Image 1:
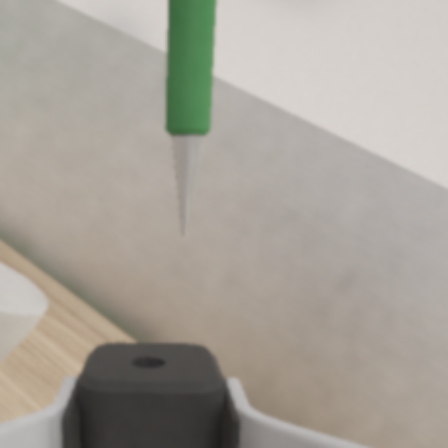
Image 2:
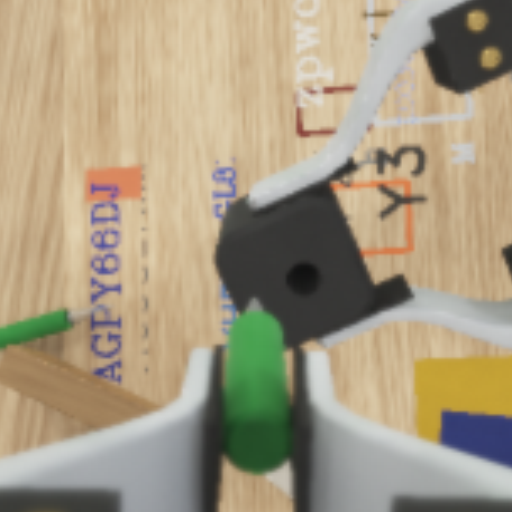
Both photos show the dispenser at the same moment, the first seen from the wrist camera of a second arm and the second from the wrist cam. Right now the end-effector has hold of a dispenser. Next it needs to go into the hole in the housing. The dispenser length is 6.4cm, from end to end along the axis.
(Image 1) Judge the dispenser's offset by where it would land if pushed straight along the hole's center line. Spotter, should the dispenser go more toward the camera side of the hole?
Yes
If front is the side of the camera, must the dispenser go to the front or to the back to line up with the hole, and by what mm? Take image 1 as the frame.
To the front, 8.6 mm.
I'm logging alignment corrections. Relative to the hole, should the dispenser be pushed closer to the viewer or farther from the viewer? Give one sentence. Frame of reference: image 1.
It should be pushed closer to the viewer.
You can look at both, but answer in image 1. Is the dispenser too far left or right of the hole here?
right
